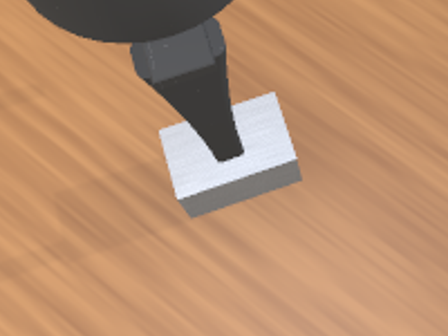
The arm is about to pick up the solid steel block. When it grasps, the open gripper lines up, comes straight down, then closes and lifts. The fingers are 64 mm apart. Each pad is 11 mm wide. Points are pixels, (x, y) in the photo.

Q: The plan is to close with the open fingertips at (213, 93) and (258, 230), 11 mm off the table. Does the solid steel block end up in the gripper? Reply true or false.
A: true
